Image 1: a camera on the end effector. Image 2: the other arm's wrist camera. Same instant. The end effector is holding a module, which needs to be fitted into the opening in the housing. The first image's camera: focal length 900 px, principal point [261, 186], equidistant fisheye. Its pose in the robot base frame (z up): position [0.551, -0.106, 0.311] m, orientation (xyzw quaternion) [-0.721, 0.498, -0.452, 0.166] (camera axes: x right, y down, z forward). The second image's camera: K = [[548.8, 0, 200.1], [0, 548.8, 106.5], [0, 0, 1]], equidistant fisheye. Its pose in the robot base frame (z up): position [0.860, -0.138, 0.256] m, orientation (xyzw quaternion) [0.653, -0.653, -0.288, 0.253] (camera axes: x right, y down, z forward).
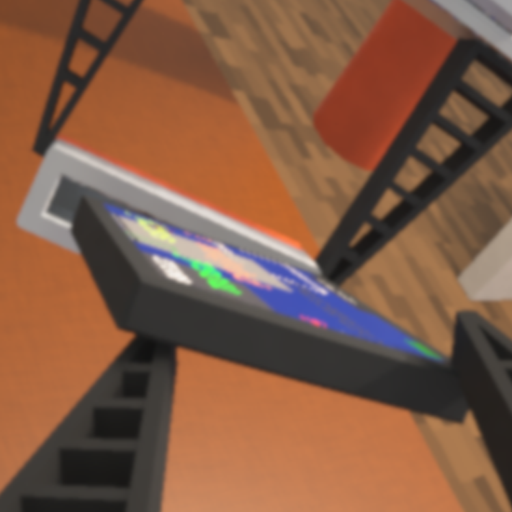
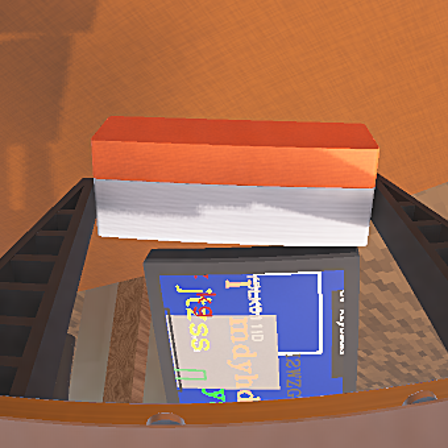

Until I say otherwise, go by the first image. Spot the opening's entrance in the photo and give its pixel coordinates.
[170, 248]
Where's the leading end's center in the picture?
[197, 252]
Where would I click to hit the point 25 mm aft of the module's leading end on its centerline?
[223, 276]
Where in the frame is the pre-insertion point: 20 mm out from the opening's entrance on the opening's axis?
[175, 268]
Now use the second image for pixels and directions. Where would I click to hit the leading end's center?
[250, 252]
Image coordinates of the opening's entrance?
[232, 224]
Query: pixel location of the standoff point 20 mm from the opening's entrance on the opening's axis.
[230, 280]
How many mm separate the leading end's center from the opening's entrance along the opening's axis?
7.2 mm
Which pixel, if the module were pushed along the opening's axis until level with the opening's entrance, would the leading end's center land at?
[251, 230]
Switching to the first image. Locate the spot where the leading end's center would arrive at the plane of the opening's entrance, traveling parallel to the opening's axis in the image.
[195, 245]
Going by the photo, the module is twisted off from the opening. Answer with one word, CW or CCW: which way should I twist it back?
CW
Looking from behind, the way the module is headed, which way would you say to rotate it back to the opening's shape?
Clockwise.
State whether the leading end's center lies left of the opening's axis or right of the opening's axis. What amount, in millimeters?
6.3 mm right
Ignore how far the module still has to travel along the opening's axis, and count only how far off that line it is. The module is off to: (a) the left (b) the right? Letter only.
b
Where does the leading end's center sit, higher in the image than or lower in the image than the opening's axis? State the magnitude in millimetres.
0.5 mm higher
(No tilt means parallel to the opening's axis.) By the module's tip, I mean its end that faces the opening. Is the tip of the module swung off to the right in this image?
No.
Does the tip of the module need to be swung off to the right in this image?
Yes.
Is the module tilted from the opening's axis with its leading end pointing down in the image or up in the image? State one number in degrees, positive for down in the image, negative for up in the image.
1.7
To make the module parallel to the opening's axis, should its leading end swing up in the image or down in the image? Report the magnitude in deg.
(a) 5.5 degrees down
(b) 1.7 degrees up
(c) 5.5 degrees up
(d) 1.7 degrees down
b
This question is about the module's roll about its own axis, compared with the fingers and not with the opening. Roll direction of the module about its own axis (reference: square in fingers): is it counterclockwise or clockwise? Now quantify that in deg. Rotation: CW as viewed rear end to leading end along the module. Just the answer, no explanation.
20.7 degrees clockwise
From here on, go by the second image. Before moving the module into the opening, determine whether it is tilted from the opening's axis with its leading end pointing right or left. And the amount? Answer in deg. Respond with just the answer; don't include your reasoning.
6.7 degrees left
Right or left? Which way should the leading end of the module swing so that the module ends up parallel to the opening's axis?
Right
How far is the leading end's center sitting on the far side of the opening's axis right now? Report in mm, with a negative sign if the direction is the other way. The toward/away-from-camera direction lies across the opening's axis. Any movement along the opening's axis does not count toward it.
-3.2
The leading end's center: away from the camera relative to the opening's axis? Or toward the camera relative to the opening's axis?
Toward
